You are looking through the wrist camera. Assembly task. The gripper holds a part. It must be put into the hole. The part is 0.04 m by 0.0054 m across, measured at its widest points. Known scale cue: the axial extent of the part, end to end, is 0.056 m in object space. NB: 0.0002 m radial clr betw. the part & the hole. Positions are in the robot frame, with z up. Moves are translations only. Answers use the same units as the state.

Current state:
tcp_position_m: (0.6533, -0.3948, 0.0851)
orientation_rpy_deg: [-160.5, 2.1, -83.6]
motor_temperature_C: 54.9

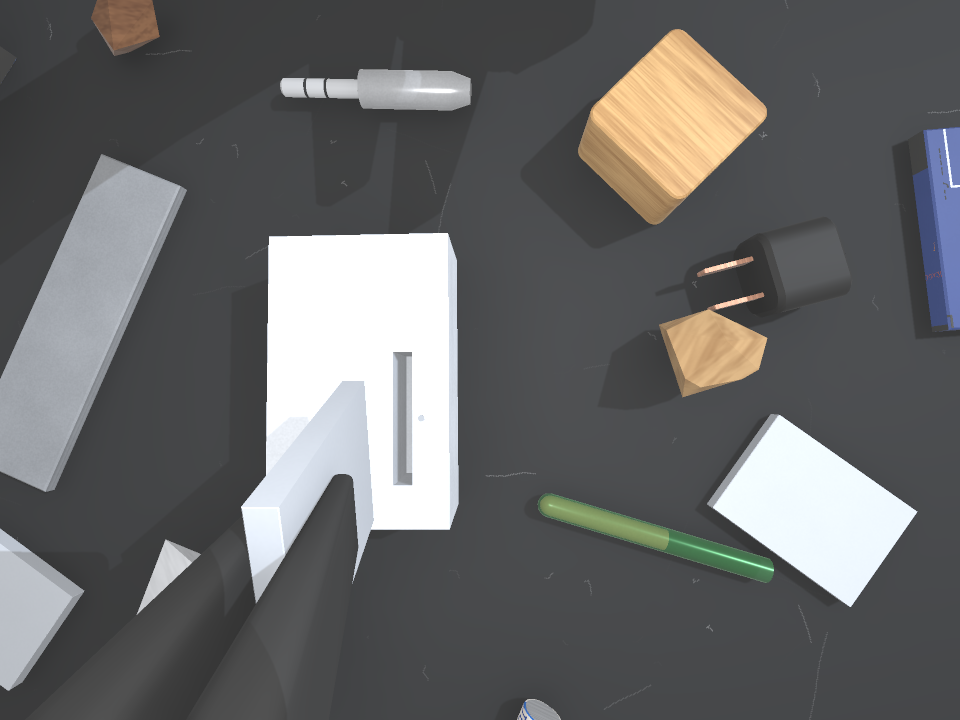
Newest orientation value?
[-160.5, 2.1, -83.6]
